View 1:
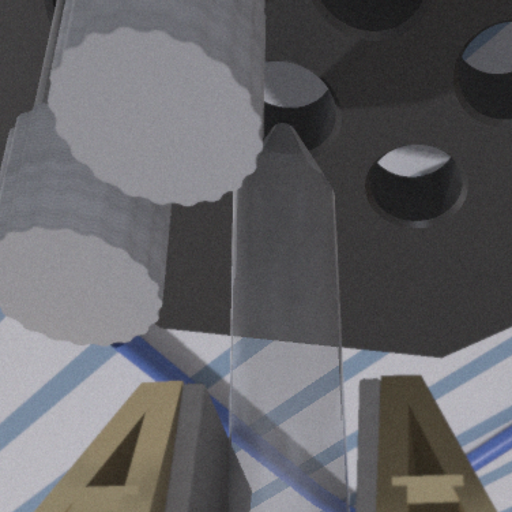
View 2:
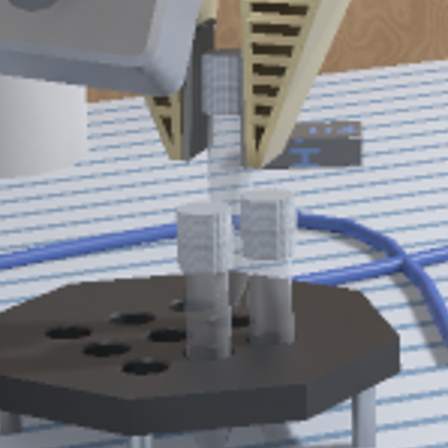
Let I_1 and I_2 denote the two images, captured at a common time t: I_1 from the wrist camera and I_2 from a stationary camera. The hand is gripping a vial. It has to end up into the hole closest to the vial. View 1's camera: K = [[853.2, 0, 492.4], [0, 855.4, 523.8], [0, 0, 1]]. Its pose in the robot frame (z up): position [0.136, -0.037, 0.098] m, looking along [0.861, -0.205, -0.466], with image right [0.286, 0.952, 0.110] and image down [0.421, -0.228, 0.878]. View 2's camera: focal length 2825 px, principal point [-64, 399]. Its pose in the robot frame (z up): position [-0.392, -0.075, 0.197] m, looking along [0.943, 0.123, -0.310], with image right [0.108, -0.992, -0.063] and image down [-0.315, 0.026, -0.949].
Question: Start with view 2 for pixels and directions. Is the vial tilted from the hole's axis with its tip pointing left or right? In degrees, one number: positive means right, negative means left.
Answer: -1
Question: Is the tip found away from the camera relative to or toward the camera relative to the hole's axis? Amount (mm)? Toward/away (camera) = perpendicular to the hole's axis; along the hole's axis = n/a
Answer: 0 mm
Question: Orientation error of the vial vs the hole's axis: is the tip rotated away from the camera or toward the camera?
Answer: Toward
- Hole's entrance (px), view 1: [283, 113]
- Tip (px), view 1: [283, 133]
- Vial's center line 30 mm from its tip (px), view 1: [288, 408]
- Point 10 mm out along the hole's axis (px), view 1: [283, 187]
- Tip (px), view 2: [230, 309]
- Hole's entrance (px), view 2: [230, 321]
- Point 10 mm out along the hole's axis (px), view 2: [229, 275]
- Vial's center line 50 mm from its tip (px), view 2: [228, 71]
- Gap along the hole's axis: 3 mm
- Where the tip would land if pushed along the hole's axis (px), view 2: [230, 320]
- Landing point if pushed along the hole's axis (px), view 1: [283, 115]
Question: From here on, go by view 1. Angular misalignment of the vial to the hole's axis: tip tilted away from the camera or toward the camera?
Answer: Toward
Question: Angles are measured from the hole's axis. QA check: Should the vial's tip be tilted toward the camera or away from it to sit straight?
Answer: The tip should be tilted 4° away from the camera.
